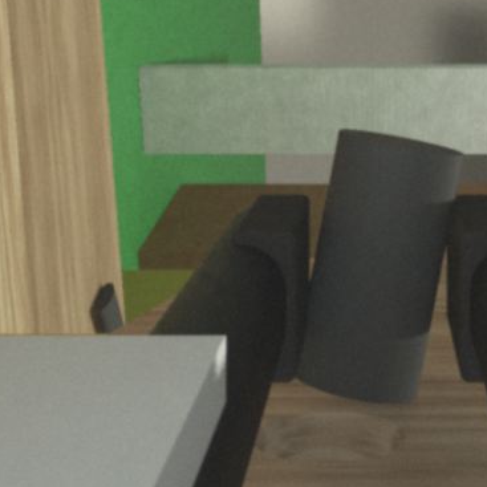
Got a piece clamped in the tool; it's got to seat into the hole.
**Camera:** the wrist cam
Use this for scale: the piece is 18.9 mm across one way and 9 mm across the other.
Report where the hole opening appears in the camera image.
(327, 435)

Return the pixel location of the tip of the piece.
(355, 383)

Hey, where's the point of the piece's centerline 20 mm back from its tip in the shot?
(380, 251)

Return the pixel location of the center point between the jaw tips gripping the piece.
(378, 256)

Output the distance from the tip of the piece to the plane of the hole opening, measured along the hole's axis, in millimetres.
4

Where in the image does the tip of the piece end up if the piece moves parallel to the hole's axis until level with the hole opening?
(355, 409)

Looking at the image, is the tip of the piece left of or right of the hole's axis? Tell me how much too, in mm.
4 mm right

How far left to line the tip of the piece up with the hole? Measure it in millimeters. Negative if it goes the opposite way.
4

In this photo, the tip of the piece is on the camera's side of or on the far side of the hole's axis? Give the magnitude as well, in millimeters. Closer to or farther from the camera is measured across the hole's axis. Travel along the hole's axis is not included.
6 mm to the far side

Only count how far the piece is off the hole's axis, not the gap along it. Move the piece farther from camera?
No

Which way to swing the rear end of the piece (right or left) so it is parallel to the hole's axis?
left

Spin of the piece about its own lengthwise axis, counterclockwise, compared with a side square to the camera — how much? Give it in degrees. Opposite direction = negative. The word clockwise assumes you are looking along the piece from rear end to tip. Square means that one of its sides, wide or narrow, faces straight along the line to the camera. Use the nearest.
4
